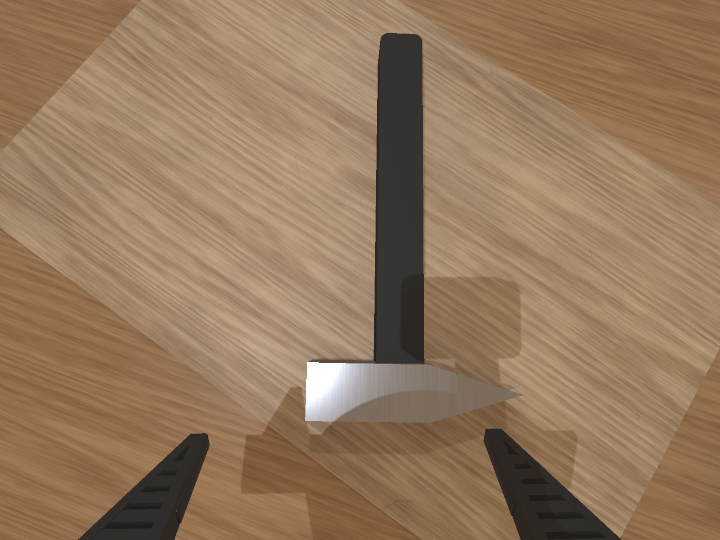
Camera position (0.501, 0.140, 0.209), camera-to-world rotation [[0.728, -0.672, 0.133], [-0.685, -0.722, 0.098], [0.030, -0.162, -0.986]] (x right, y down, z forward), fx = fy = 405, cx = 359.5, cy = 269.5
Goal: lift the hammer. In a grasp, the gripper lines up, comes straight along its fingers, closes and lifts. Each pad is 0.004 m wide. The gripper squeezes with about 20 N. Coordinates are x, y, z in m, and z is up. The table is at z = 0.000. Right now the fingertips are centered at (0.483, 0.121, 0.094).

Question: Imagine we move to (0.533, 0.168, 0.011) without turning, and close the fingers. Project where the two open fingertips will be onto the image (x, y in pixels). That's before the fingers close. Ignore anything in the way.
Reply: (282, 251) and (430, 251)

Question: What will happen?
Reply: It swings in the fingers, since they grip too far from its center of mass.

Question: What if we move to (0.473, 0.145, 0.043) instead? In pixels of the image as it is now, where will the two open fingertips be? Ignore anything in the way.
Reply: (192, 377) and (379, 375)

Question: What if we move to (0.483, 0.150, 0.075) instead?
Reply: (170, 355) and (401, 353)

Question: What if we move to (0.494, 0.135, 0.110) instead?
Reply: (183, 374) and (494, 370)

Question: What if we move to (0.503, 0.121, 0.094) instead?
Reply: (266, 385) and (534, 382)

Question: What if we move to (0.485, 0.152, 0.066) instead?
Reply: (180, 345) and (396, 343)

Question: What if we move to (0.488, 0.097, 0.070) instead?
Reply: (294, 466) and (522, 462)
